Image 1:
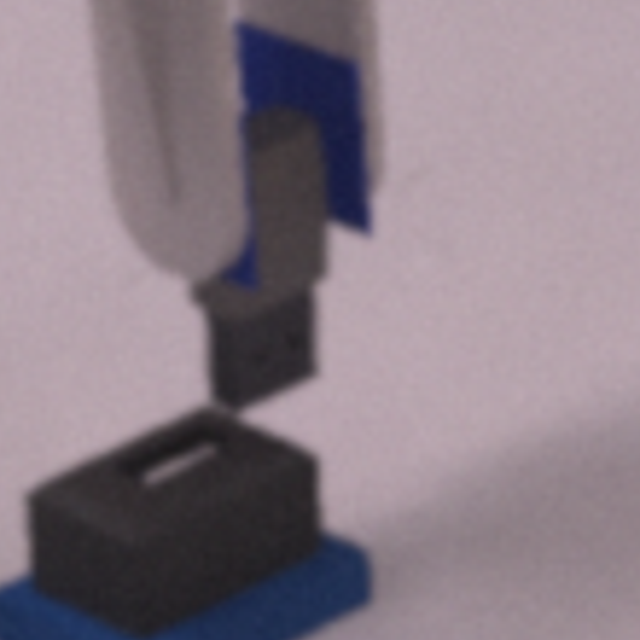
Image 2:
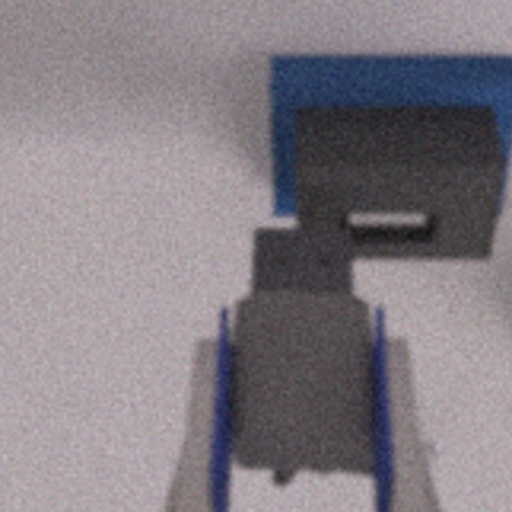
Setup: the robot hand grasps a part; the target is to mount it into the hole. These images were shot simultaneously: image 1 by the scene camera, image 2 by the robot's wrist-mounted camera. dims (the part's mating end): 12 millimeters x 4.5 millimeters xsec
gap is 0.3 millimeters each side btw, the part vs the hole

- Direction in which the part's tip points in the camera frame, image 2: [0.00, -0.63, 0.77]
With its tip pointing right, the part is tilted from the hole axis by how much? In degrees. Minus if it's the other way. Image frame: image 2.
0
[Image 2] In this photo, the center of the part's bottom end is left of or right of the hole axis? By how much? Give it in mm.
Left, 11 mm
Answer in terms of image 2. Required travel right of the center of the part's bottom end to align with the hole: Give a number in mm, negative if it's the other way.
11
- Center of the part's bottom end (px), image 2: (302, 239)
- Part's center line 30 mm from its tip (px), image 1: (253, 135)
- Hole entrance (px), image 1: (175, 454)
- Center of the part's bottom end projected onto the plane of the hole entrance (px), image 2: (302, 215)
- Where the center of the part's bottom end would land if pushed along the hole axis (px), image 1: (266, 424)
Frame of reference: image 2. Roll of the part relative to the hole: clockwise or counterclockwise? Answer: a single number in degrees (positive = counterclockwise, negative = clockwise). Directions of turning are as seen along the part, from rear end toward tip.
0
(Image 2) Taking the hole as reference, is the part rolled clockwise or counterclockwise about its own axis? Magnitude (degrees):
0 degrees
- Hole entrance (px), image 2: (387, 228)
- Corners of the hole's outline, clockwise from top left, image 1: (114, 468), (203, 425), (235, 440), (147, 483)
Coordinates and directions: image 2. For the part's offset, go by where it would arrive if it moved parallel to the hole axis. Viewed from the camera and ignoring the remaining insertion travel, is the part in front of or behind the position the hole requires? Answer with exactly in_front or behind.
in_front
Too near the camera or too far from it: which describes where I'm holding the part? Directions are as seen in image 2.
Too near the camera.
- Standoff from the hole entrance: 4 mm
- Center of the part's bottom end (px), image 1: (264, 390)
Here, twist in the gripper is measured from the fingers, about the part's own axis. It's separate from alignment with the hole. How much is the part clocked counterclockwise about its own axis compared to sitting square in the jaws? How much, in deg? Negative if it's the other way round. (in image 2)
0
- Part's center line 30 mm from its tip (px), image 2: (301, 449)
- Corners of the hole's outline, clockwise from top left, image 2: (338, 214), (438, 214), (434, 242), (337, 242)
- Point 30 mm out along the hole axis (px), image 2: (404, 431)
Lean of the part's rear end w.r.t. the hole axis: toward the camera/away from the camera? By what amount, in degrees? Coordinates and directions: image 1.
Toward, 1 degree
